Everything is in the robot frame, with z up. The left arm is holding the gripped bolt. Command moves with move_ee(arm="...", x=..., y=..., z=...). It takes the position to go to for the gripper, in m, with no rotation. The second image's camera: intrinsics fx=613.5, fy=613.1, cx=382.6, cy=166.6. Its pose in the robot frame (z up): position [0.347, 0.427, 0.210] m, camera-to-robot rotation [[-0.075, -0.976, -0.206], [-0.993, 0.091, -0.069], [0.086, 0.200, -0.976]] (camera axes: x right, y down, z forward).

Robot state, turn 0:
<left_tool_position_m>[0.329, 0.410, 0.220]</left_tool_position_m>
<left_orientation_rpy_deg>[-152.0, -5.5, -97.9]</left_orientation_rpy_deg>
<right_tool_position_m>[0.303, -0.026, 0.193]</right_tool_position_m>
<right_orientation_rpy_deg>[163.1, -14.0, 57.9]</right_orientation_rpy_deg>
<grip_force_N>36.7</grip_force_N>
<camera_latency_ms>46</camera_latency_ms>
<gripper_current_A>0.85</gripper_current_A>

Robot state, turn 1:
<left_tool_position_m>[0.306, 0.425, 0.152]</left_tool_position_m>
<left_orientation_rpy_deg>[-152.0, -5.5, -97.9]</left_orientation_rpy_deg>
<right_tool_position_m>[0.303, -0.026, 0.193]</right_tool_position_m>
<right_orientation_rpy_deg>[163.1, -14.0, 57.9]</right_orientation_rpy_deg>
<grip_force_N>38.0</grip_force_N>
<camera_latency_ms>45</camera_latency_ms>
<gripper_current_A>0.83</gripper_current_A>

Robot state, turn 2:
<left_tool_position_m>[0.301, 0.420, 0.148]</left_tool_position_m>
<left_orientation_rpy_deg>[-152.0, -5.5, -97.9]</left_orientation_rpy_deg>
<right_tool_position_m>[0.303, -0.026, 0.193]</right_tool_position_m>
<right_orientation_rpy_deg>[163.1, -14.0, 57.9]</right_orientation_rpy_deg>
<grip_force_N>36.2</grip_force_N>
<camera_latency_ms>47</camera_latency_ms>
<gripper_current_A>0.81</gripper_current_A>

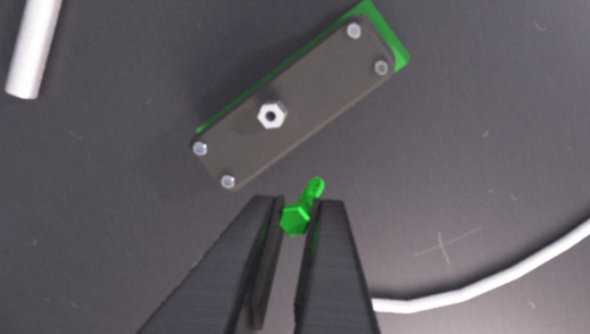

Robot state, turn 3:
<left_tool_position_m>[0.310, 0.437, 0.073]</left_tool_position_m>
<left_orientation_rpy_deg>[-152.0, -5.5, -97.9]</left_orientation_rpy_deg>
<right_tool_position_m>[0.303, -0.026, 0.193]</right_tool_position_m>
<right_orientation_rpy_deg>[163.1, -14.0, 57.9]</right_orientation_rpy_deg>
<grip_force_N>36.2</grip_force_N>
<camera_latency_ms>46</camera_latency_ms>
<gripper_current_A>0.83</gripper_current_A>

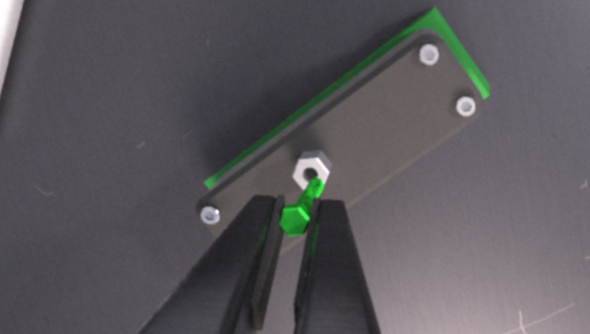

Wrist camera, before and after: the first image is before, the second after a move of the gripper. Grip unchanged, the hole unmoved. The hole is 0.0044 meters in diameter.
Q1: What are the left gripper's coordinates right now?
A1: [0.310, 0.437, 0.073]

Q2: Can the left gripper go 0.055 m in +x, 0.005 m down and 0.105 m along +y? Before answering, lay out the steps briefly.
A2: Now at [0.310, 0.437, 0.073]
Move by [0.055, 0.105, -0.005]
x: 0.310 + 0.055 = 0.365
y: 0.437 + 0.105 = 0.542
z: 0.073 - 0.005 = 0.068
Answer: move_ee(arm="left", x=0.365, y=0.542, z=0.068)

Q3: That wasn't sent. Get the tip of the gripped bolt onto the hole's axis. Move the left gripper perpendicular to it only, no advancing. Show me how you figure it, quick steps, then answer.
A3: Now at [0.310, 0.437, 0.073]
Move by [0.000, 0.003, 0.000]
x: 0.310 + 0.000 = 0.310
y: 0.437 + 0.003 = 0.440
z: 0.073 + 0.000 = 0.073
Answer: move_ee(arm="left", x=0.310, y=0.440, z=0.073)
